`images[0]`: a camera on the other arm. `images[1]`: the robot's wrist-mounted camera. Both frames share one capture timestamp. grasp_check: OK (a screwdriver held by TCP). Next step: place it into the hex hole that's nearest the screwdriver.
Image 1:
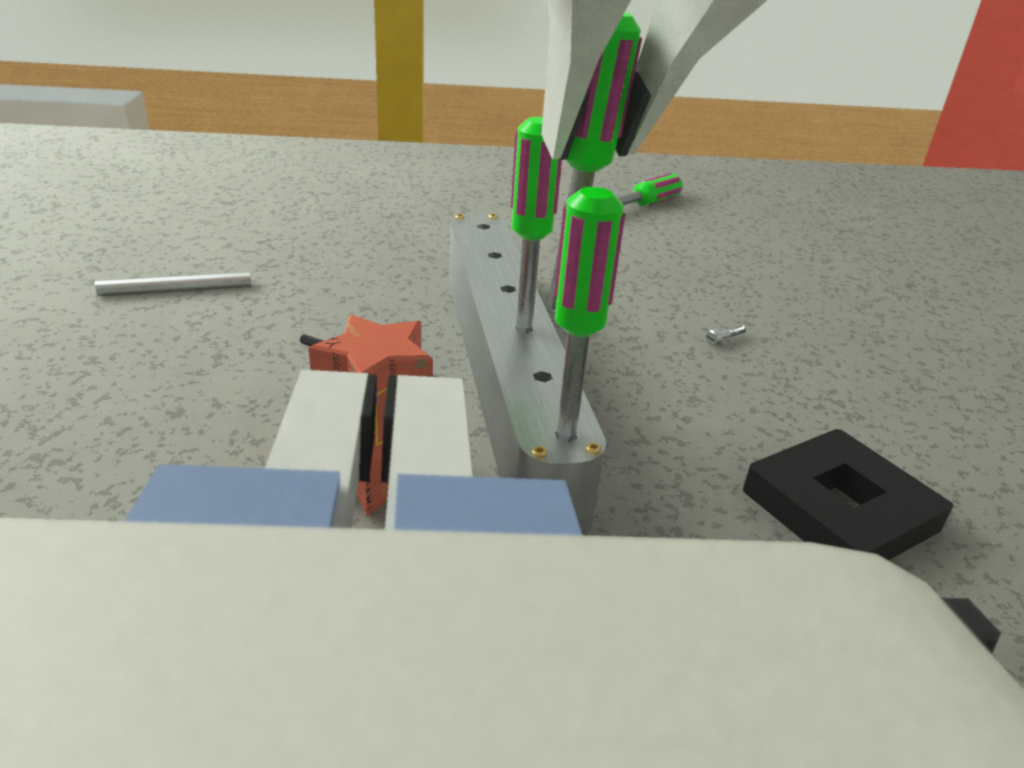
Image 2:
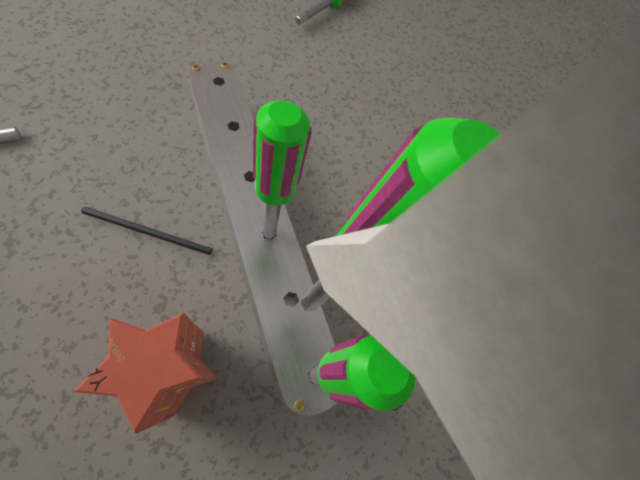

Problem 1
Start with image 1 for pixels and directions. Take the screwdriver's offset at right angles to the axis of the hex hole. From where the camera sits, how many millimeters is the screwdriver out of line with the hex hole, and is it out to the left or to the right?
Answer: 2.3 mm, to the right
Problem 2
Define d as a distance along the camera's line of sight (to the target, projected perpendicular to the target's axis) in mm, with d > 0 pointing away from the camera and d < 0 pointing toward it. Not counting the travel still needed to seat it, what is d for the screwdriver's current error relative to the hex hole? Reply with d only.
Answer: -8.8
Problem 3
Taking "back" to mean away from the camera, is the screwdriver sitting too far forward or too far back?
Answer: too far forward
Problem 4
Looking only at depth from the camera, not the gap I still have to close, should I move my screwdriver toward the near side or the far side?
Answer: Toward the far side.
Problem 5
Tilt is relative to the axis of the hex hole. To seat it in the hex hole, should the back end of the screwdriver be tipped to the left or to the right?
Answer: left
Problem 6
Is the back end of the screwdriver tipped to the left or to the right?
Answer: right
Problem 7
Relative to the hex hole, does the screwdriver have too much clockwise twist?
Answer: No.
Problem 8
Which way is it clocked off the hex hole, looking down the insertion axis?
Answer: Counterclockwise
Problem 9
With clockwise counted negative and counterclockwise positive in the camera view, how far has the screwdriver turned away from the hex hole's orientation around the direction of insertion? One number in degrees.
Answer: +9.8°
